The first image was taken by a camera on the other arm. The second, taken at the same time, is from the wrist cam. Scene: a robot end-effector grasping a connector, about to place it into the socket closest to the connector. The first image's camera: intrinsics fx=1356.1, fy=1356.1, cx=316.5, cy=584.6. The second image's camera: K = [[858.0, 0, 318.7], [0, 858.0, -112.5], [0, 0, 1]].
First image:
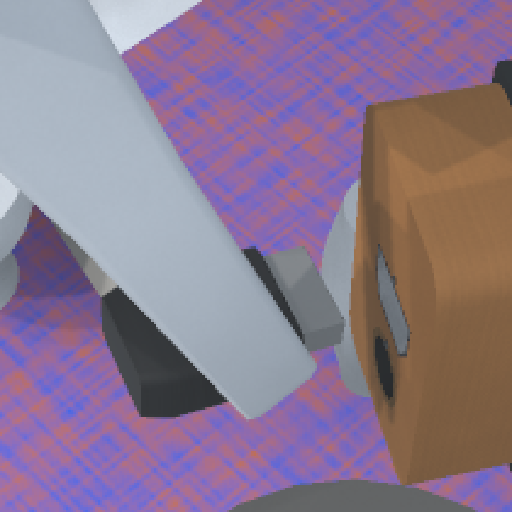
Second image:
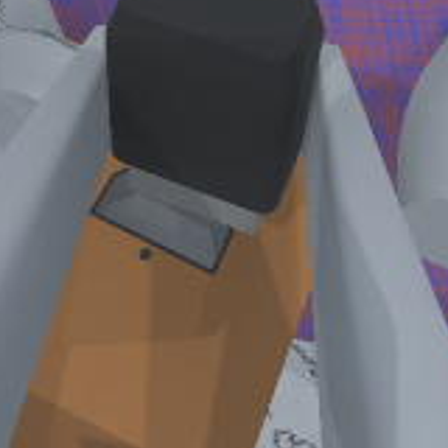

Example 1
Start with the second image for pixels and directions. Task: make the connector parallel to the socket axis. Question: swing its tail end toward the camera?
no
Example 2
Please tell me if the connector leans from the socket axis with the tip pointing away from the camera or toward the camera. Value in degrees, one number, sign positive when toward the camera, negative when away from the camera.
-4
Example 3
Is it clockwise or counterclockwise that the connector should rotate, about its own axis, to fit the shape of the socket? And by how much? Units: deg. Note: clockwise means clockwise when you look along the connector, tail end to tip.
clockwise, 1°
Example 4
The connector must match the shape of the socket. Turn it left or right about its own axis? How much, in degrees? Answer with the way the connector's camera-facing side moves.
left, 1°
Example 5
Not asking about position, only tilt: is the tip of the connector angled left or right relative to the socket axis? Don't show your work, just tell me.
right
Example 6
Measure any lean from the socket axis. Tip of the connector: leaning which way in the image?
Right
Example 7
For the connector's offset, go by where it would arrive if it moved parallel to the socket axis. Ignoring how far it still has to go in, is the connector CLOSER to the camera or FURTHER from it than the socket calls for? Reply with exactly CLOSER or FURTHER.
CLOSER
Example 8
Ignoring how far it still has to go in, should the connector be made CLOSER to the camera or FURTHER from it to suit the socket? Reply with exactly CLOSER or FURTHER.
FURTHER
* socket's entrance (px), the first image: (391, 306)
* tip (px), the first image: (321, 301)
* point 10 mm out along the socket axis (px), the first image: (345, 315)
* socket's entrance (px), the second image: (169, 210)
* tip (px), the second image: (205, 181)
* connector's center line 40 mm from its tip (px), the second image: (218, 19)
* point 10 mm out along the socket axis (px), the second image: (180, 179)
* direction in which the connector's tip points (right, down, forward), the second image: [-0.13, 0.75, 0.65]
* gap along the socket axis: 14.1 mm
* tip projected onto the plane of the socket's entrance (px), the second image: (187, 225)
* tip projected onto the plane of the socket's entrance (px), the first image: (386, 288)
